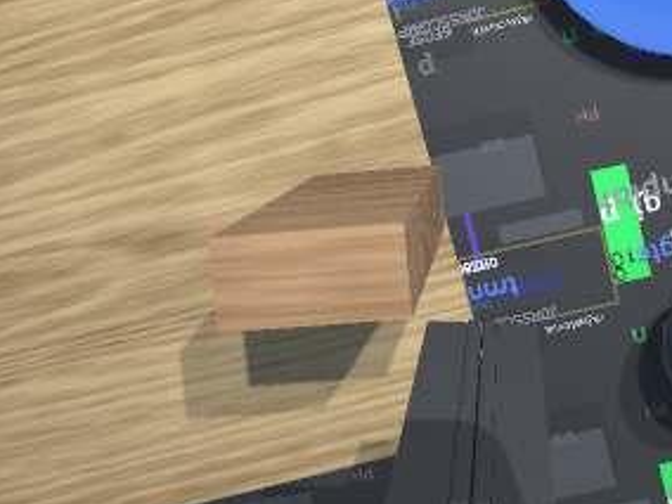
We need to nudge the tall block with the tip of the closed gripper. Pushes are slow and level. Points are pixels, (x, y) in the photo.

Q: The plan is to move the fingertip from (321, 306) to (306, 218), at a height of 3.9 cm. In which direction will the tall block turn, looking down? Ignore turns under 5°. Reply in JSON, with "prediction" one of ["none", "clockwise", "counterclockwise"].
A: {"prediction": "clockwise"}

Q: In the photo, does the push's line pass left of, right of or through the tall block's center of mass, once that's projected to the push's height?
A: Left of it

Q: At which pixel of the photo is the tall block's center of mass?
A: (353, 230)
